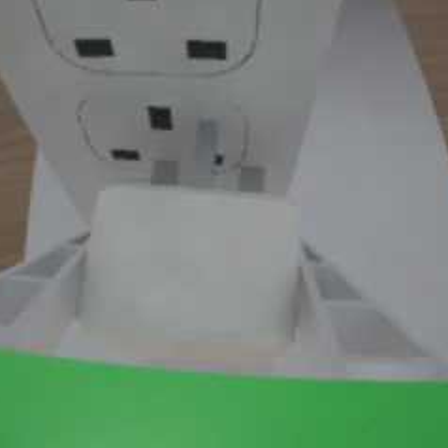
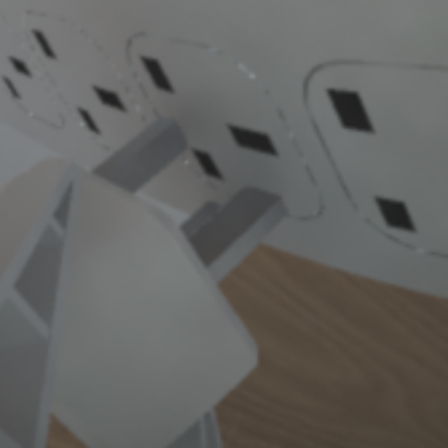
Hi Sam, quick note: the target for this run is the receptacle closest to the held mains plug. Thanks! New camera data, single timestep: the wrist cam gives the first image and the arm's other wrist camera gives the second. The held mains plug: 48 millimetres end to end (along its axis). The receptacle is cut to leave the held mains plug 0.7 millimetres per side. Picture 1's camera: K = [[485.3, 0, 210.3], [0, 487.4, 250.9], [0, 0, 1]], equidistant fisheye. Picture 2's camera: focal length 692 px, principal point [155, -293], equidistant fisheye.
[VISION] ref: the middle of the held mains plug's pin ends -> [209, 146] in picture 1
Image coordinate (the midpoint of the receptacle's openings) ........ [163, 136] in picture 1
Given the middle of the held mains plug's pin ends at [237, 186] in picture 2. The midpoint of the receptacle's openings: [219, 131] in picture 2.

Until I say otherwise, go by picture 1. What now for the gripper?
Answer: Shift the held mains plug 11.3 mm left and 1.5 mm away from the camera. Then guide it straight in.
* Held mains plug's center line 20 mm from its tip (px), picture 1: [200, 223]
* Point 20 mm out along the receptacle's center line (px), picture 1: [152, 210]
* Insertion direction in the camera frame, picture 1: [0.08, -0.93, 0.35]
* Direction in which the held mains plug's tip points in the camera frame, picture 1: [0.10, -0.94, 0.33]
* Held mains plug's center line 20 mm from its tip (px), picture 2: [151, 262]
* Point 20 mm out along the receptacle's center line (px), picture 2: [133, 210]
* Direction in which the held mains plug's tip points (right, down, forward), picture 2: [0.71, -0.30, 0.64]
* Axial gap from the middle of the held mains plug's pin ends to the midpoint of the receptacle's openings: 2.4 mm
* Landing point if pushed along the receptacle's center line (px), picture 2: [245, 177]
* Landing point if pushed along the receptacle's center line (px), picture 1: [209, 138]
